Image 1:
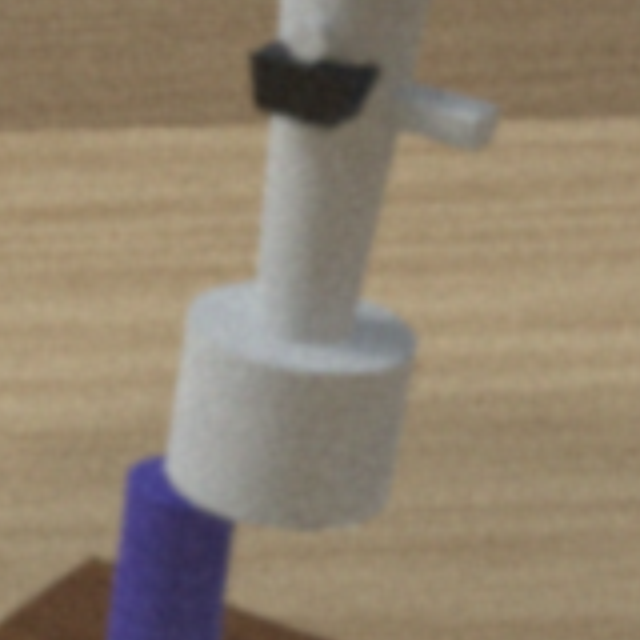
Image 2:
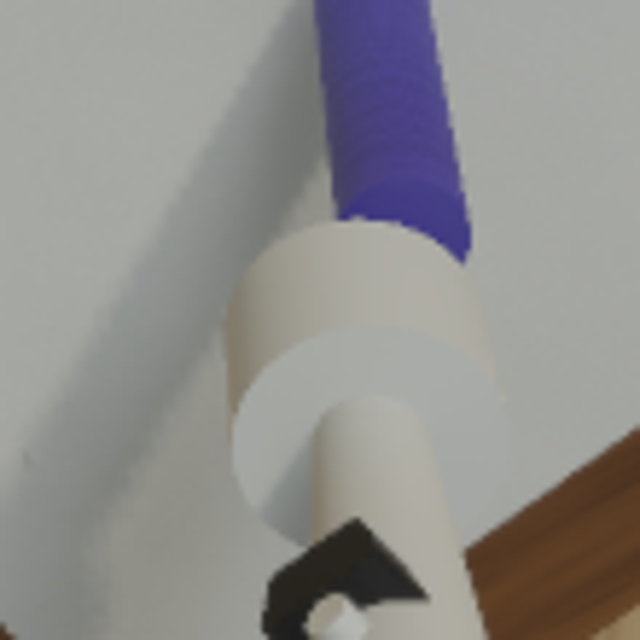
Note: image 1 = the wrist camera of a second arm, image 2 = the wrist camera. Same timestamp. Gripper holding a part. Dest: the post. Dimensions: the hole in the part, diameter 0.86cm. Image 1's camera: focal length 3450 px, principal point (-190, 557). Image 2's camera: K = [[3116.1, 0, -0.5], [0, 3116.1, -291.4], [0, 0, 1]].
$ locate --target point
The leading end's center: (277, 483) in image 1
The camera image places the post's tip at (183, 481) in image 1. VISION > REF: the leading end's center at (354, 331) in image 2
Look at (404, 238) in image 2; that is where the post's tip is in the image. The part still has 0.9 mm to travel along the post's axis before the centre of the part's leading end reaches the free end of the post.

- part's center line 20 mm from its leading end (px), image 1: (320, 214)
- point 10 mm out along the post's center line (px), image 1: (199, 351)
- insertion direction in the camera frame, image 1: [-0.06, 0.88, 0.48]
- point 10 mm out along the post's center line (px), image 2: (416, 323)
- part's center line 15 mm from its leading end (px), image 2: (374, 477)
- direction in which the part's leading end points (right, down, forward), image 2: [0.03, -0.35, 0.93]
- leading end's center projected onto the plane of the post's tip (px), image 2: (353, 323)
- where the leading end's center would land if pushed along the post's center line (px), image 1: (275, 495)

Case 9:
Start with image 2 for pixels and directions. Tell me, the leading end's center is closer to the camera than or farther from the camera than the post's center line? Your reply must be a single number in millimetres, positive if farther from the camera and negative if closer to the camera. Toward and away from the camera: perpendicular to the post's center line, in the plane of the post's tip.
5.4
